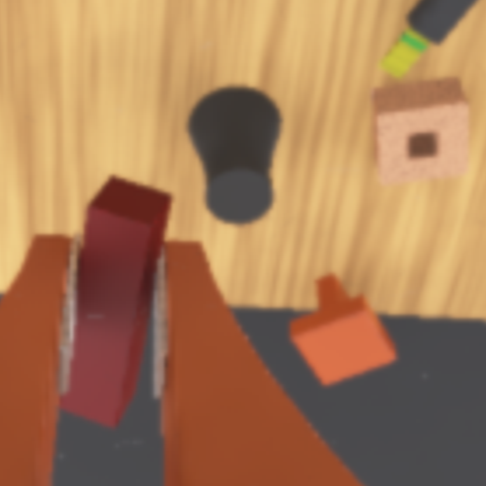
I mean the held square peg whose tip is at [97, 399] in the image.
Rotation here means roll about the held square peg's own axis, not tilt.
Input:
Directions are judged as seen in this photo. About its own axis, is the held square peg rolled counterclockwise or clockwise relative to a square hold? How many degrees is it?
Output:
Clockwise, 19°
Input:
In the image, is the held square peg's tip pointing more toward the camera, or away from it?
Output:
Away
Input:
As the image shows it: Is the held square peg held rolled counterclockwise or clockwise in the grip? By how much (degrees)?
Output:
Clockwise, 19°
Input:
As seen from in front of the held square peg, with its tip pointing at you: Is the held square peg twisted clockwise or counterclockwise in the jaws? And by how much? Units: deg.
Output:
Counterclockwise, 19°
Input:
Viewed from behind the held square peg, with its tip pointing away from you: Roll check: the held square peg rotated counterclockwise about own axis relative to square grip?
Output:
No
